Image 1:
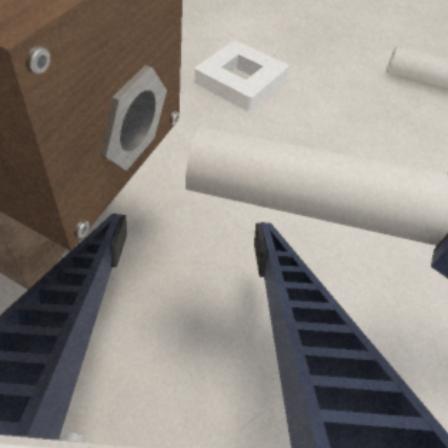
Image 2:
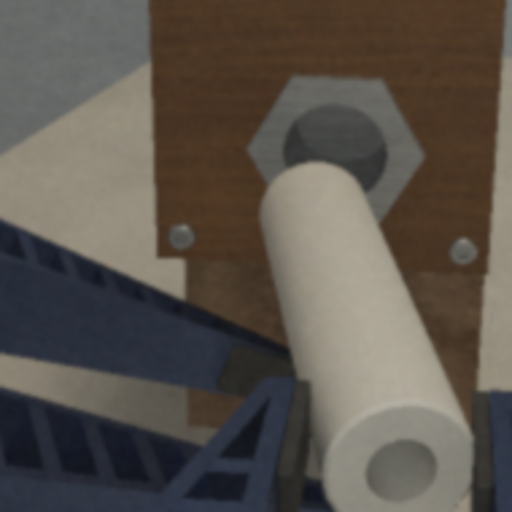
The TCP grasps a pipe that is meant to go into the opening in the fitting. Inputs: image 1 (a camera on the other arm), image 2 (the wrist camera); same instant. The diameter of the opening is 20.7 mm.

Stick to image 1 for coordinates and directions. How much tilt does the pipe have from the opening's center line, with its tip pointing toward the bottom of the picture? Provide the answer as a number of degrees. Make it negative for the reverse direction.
11
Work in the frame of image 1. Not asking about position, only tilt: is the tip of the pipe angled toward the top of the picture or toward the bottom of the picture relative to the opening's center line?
down
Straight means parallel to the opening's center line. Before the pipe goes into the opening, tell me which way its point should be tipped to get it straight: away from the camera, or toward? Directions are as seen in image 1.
Away
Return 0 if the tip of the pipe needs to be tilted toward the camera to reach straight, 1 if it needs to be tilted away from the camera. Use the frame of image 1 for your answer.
1
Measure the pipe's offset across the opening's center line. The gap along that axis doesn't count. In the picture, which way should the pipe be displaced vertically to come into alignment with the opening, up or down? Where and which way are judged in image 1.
Up
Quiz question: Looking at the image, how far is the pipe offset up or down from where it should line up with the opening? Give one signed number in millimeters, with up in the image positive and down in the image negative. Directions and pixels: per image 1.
-4.1 mm
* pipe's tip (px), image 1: [193, 158]
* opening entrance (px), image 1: [138, 121]
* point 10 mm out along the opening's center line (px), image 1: [166, 132]
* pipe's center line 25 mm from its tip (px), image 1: [277, 175]
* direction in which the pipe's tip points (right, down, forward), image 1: [-0.96, -0.19, 0.19]
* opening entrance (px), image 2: [335, 153]
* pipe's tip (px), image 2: [313, 213]
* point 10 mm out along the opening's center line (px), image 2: [330, 172]
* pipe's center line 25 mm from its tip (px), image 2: [333, 271]
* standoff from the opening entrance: 20.7 mm
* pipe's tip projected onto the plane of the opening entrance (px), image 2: [323, 171]
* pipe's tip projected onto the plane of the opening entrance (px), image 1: [135, 133]
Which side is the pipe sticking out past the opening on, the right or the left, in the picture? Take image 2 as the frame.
left
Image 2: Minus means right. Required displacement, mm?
-1.4 mm
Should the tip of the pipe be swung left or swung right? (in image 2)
It should be swung right.
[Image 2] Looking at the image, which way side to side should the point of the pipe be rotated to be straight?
Right
